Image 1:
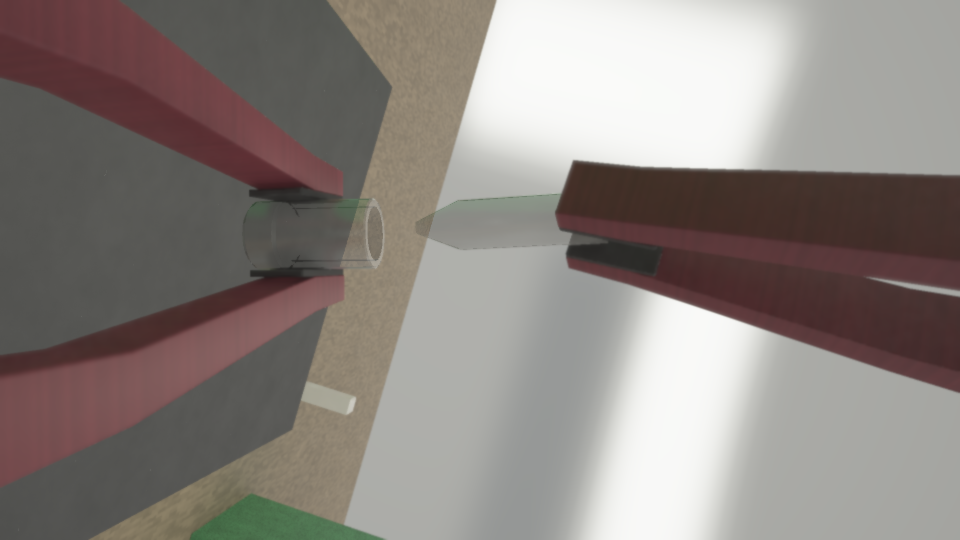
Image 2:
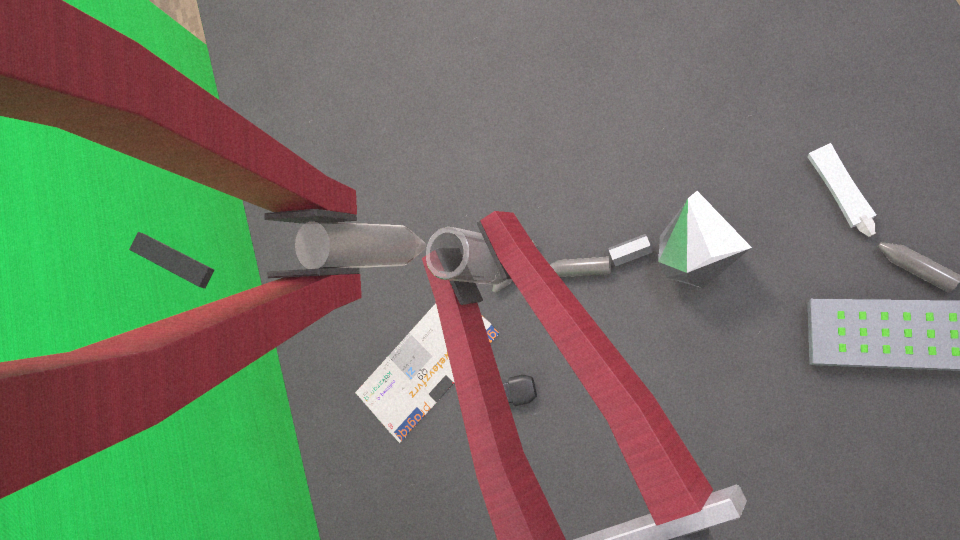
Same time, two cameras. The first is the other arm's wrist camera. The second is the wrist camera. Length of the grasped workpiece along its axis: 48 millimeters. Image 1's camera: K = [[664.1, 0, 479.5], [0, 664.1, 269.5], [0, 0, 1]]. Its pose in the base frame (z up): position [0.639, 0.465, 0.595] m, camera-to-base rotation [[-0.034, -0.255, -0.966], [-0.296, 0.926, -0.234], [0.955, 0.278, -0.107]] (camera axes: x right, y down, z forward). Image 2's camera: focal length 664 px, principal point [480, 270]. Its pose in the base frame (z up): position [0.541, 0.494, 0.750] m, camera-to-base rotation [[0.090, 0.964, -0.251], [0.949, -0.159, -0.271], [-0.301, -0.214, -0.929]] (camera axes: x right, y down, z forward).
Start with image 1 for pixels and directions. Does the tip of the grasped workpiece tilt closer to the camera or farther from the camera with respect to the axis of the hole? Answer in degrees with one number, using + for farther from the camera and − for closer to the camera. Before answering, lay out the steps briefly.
If it were straight, the grasped workpiece would be seen about 77° from end-on
It's seen about 72° from end-on
Its rear end leans 77 - 72 = 5° closer to the camera, so its tip points farther from the camera
So: +5
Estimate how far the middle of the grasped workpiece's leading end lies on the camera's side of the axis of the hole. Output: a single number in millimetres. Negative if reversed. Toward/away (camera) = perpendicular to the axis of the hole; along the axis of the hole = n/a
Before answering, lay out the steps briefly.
Image 1: tip at [417, 227], hole at [375, 233]
Image 2: tip at [421, 245], hole at [446, 253]
Let g be the gap along the axis, d the offset away from image 1's camera, and s the offset downward in image 1
s ≈ -1.3 mm
In image 1 it looks 10.6 mm out along the axis: 0.96 g + 0.28 d = 10.6
In image 2 it looks -1.1 mm across the axis (down is positive): -0.78 d - 0.63 s = -1.1
Solving: g = 10.3 mm, d = 2.5 mm
So: -2.5
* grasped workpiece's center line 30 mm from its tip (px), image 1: [533, 220]
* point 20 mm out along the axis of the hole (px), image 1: [453, 232]
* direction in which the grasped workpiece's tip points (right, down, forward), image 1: [-0.97, 0.04, 0.22]
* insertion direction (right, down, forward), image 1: [-0.99, 0.01, 0.13]
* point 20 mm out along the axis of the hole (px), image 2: [408, 246]
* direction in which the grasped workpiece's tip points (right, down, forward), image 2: [0.53, -0.03, 0.85]
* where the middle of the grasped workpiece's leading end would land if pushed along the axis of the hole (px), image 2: [440, 248]
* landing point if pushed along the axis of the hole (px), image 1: [377, 228]
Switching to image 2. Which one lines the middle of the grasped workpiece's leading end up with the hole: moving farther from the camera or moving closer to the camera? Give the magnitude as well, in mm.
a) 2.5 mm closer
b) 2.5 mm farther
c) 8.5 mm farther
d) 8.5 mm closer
a
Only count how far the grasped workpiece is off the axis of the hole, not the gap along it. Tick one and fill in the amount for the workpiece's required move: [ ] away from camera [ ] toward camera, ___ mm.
Toward camera, 2.5 mm
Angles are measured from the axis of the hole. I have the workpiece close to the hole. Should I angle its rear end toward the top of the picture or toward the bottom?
Top
